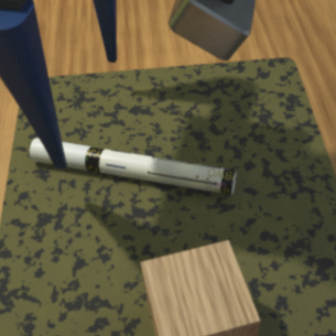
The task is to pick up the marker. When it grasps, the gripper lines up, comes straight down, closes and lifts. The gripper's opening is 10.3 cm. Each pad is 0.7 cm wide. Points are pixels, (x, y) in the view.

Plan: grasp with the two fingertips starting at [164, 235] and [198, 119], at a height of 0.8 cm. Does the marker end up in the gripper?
Yes
